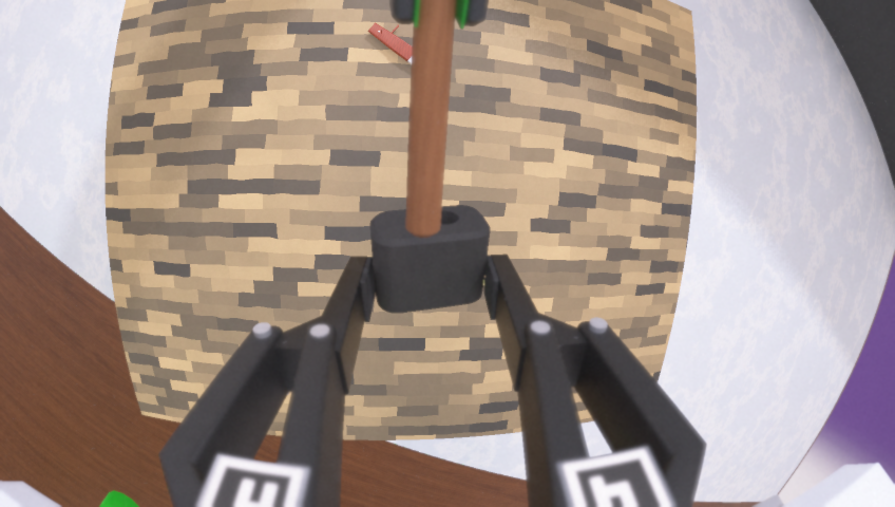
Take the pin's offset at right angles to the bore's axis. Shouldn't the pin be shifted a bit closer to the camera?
No

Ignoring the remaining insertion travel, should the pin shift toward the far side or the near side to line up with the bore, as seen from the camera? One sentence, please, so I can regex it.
It should shift toward the far side.

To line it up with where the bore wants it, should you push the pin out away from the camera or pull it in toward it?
Push out

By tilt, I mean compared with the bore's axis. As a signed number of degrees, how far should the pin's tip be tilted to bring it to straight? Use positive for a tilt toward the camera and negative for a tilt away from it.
-3°

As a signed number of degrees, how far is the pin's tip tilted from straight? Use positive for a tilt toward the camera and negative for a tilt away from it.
+3°

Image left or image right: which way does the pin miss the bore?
Image left

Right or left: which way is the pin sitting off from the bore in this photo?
left

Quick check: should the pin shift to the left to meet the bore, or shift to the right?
It should shift to the right.
